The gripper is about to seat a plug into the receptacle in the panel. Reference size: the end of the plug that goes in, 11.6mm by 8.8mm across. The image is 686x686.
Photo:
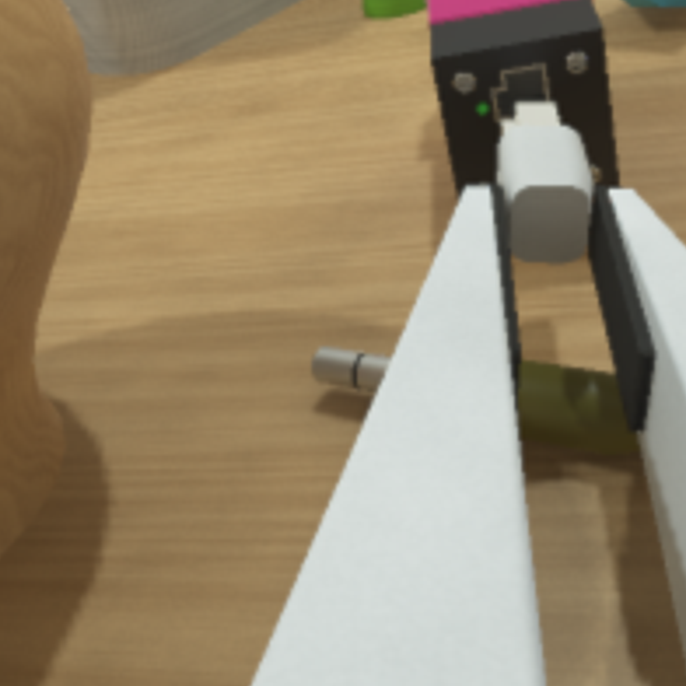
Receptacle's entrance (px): x=527, y=100
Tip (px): x=533, y=133
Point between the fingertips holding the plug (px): x=545, y=217
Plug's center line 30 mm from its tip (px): x=545, y=205
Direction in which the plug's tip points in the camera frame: [0.05, -0.44, 0.89]
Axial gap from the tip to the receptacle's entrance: 1.50 cm
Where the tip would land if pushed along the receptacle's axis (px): x=527, y=100
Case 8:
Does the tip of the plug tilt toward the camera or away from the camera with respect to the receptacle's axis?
Away
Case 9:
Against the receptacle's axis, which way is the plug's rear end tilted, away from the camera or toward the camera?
Toward
